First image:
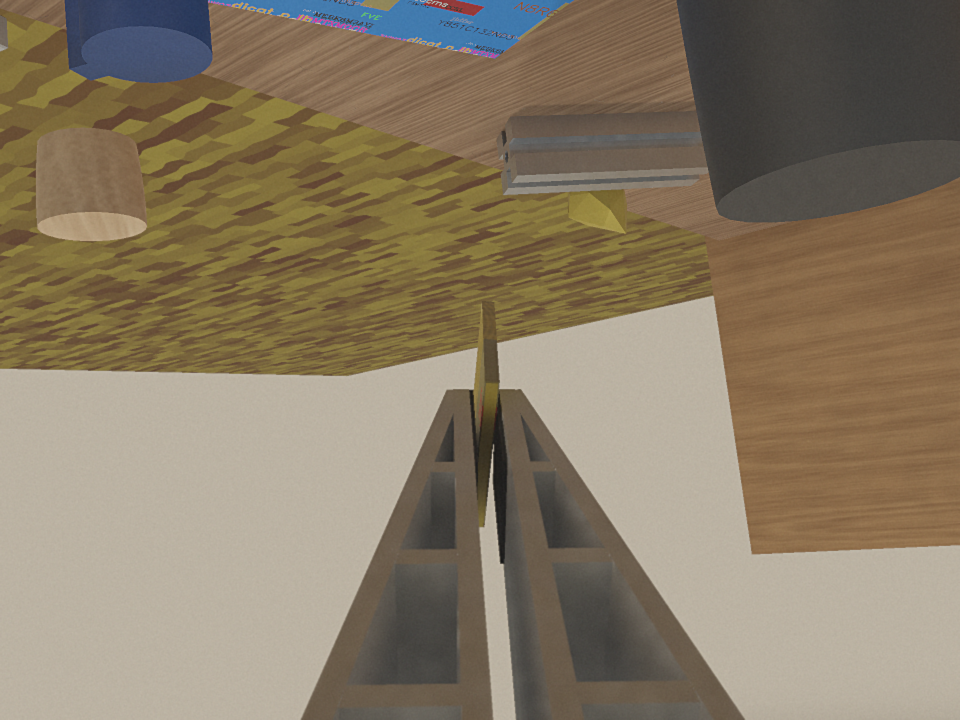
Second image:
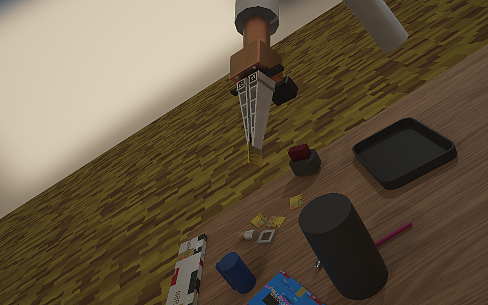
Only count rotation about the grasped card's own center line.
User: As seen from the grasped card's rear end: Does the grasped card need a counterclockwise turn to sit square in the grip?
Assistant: Yes
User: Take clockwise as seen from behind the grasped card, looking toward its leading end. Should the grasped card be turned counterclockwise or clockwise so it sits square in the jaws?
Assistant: Counterclockwise
